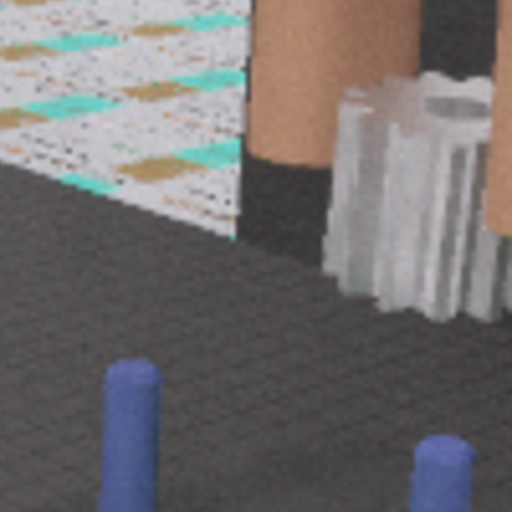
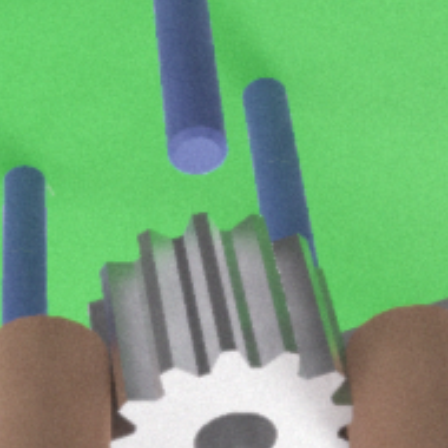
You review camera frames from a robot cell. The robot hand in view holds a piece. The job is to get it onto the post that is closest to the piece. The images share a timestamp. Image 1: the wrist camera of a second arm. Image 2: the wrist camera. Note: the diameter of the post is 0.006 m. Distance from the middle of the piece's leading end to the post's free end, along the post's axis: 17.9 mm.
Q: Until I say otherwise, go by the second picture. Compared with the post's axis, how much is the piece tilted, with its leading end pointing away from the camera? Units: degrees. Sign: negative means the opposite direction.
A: -2
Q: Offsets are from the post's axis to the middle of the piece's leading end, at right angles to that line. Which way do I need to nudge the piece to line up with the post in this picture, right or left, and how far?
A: Right, 0.8 mm
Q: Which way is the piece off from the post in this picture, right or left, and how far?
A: Left, 0.8 mm
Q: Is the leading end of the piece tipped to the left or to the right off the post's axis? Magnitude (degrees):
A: Left, 4 deg
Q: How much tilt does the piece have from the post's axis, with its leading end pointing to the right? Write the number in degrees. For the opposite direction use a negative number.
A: -4
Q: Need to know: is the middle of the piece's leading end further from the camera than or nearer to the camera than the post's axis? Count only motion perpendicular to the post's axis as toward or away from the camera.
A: Further
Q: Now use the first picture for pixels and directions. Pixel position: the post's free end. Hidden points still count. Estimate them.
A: (446, 444)
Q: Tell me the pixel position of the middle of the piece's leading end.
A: (437, 276)
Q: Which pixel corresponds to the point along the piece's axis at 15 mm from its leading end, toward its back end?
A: (455, 128)
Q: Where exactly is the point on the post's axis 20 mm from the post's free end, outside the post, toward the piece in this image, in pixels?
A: (464, 252)
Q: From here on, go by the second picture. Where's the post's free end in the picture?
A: (198, 155)
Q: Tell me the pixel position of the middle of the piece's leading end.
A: (206, 300)
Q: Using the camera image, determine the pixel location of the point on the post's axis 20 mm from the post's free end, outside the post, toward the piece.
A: (214, 292)
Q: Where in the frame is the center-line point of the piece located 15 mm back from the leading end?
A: (231, 422)
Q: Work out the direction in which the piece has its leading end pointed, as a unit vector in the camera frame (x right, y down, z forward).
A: [-0.10, -0.70, 0.70]
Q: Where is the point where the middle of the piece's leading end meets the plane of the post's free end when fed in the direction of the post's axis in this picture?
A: (192, 178)
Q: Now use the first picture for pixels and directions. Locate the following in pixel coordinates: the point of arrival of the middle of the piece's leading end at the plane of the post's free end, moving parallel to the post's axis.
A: (422, 448)
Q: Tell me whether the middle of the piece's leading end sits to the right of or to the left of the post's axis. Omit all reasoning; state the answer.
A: Left
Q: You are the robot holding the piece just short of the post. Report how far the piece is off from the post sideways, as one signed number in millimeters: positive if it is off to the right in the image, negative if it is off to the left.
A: -2.4 mm
